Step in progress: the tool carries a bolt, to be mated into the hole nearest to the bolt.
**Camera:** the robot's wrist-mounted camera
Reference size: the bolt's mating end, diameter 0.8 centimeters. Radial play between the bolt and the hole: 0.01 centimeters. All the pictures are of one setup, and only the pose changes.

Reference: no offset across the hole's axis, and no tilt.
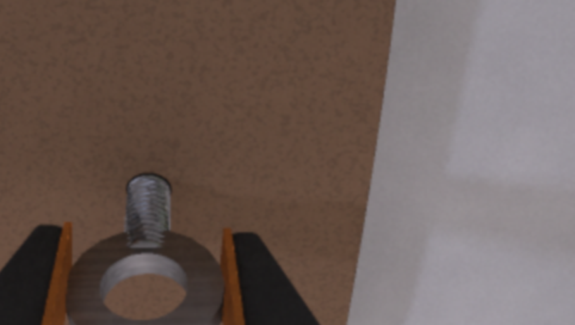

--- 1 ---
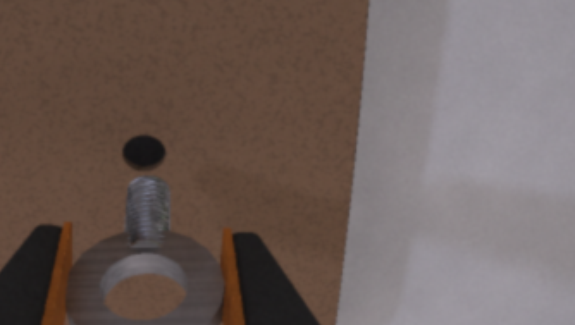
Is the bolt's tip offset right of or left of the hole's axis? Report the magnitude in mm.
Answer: right, 1.2 mm
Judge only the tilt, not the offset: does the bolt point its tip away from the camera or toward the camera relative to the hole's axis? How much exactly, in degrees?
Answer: toward, 6 degrees
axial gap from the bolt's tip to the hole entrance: 9.7 mm

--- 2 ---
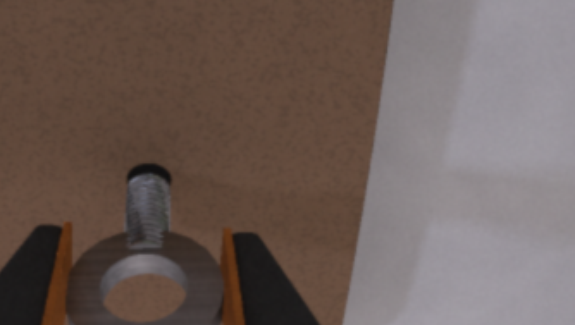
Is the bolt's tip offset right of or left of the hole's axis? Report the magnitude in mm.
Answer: 0.0 mm
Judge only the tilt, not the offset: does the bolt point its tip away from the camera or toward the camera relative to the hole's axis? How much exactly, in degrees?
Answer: 0 degrees
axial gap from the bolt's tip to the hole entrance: 2.4 mm

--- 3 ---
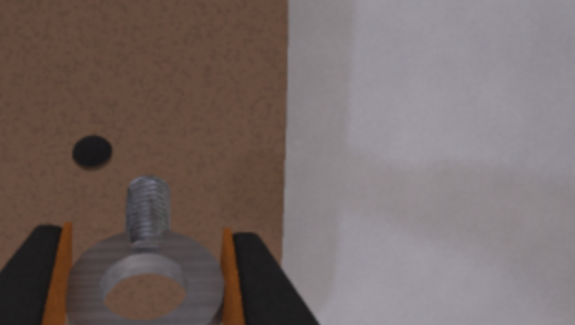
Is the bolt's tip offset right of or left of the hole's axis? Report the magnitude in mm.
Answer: right, 8.9 mm
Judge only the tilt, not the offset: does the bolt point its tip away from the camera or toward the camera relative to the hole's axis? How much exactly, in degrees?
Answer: toward, 8 degrees
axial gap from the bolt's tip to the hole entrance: 20.1 mm
